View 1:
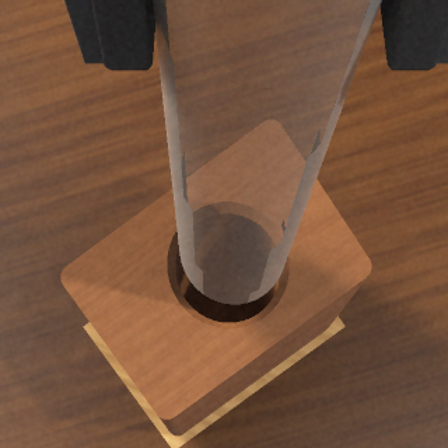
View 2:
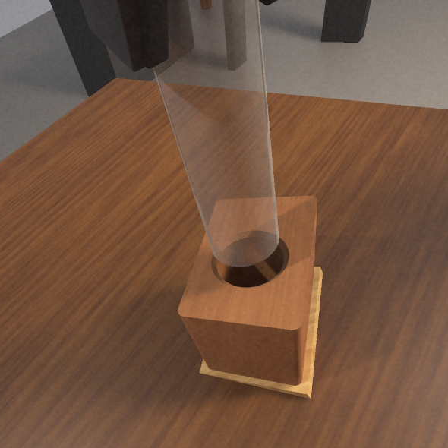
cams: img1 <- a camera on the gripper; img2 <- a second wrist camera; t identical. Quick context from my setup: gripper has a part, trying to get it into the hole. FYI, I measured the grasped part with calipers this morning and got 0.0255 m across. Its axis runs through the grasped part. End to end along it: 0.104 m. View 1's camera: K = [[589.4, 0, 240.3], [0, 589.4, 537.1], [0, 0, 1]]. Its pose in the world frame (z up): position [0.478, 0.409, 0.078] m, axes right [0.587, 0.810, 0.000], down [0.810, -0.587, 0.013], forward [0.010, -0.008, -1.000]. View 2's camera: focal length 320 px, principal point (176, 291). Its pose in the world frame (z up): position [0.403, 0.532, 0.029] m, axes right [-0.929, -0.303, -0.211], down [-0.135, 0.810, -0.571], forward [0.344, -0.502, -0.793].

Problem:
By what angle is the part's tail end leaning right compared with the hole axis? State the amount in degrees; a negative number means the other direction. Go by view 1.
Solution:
0
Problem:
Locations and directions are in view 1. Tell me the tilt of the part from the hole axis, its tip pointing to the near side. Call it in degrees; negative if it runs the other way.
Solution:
0
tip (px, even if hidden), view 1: (233, 250)
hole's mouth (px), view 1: (228, 265)
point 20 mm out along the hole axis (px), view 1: (231, 232)
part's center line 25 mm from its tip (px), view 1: (239, 201)
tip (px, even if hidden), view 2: (244, 243)
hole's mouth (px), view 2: (248, 257)
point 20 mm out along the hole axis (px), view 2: (241, 221)
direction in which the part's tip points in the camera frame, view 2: [0.30, 0.58, 0.76]
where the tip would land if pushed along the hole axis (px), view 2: (247, 258)
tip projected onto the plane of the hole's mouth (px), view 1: (231, 265)
